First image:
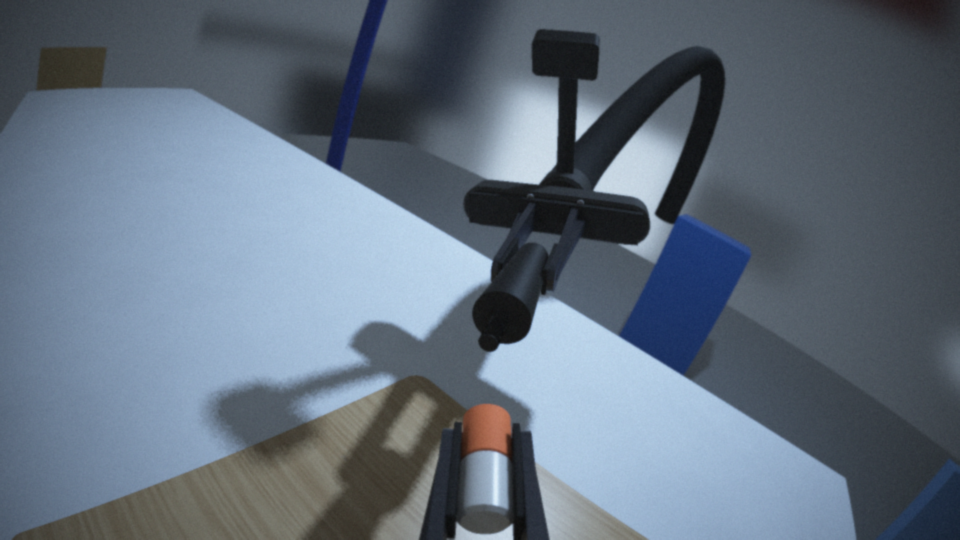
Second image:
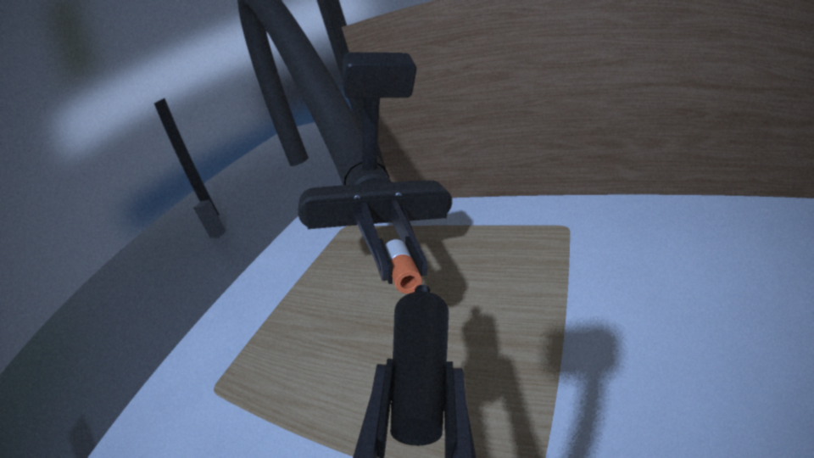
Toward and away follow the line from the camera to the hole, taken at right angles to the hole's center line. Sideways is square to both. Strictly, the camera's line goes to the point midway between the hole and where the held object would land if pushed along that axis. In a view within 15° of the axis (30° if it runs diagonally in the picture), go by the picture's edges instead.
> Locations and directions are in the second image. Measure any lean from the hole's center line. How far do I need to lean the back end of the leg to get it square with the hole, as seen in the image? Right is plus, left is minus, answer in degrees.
15°

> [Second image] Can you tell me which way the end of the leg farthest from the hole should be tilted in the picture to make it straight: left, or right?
Right

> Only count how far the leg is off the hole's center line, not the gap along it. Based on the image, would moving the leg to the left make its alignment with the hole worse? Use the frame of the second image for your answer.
No

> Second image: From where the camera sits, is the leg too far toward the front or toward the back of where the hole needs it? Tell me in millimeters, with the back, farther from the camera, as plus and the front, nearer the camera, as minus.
-11.8 mm

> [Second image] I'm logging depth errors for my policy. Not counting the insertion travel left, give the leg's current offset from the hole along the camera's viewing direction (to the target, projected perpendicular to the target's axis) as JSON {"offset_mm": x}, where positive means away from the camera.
{"offset_mm": -11.8}

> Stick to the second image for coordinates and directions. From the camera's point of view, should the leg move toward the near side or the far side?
Toward the far side.

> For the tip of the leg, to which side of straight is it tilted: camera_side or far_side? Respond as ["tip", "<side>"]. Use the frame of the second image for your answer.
["tip", "far_side"]

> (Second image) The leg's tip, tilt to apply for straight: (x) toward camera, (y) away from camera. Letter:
x
